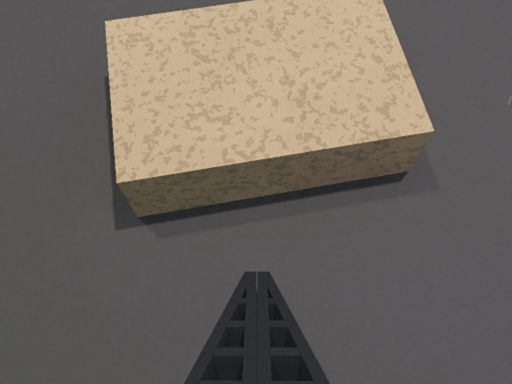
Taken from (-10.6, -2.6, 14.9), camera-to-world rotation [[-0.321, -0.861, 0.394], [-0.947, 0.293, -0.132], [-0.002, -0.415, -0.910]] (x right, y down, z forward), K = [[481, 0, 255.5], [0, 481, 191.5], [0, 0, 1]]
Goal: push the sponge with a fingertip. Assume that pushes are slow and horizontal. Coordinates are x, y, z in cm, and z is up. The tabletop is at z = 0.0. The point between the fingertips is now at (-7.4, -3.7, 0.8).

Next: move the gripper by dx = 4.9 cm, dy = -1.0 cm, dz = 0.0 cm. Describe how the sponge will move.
It slides, and turns clockwise by about 10° (seen from above).

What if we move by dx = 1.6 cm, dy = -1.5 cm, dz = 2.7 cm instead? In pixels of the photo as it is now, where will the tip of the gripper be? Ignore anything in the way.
(292, 184)

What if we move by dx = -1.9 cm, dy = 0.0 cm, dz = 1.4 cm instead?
(281, 341)
